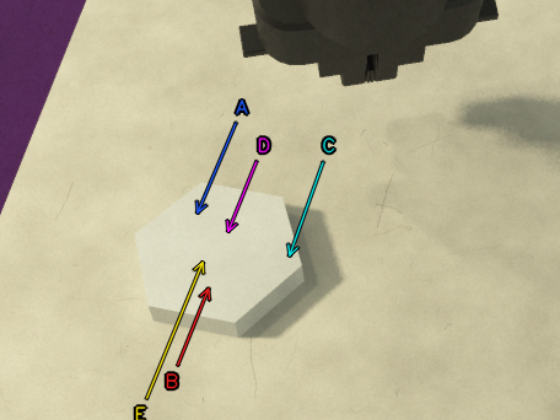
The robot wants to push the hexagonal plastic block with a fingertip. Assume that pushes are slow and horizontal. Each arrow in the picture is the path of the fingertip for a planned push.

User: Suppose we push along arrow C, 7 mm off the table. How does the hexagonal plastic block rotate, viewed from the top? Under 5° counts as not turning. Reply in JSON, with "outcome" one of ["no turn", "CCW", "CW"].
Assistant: {"outcome": "CW"}

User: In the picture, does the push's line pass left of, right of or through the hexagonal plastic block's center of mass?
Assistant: Right of it

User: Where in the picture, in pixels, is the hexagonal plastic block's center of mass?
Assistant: (219, 257)

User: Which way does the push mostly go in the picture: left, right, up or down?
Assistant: down

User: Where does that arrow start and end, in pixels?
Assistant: From (323, 162) to (289, 255)
